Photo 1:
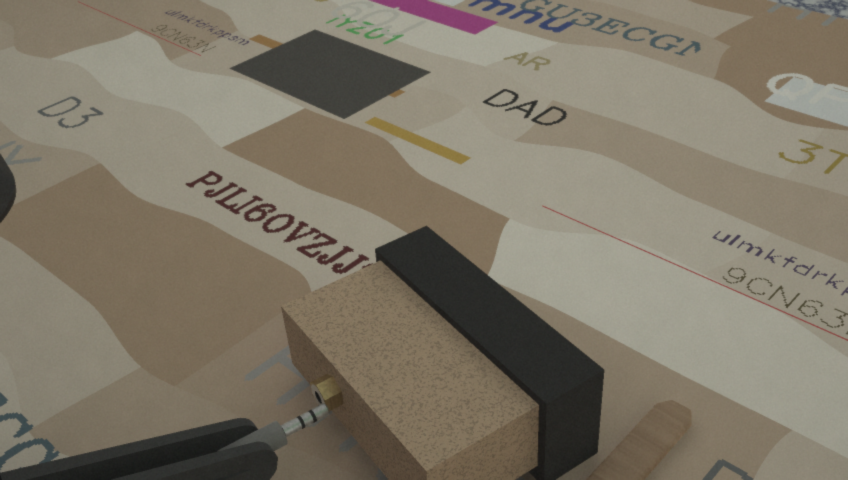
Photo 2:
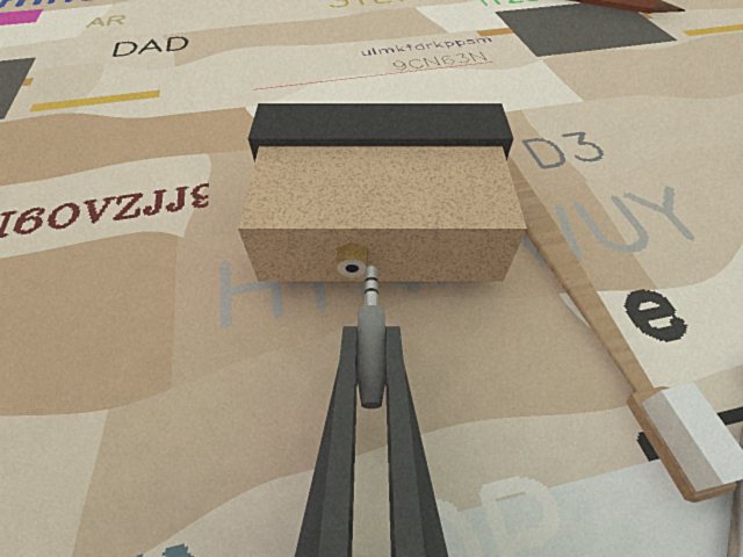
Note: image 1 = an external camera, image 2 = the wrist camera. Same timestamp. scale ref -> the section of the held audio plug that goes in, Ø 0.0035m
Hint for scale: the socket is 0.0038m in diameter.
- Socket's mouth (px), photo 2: [352, 268]
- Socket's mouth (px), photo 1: [318, 397]
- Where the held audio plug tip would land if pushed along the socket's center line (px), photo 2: [371, 267]
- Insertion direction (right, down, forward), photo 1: [0.82, -0.37, 0.43]
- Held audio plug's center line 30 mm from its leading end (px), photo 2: [371, 372]
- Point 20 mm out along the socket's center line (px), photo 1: [252, 431]
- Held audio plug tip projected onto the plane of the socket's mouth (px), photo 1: [327, 408]
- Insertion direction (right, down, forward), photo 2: [0.00, -0.81, 0.59]

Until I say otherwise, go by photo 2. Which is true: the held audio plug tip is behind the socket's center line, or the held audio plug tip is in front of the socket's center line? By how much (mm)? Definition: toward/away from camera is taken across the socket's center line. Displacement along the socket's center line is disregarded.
In front, 0.4 mm
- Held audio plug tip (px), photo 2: [371, 268]

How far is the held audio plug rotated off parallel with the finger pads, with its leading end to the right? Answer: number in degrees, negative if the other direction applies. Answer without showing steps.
0
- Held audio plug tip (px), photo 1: [327, 408]
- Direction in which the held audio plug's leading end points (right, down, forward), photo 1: [0.82, -0.37, 0.43]

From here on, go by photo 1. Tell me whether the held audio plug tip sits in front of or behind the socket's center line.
In front

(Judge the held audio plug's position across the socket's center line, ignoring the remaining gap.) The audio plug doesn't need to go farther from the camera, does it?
Yes, it does.
